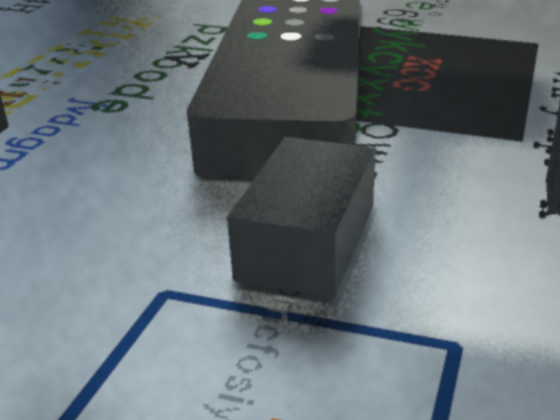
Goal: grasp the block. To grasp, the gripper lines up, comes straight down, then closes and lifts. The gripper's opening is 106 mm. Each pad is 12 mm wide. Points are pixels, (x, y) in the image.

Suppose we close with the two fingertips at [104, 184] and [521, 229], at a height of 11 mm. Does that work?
Yes
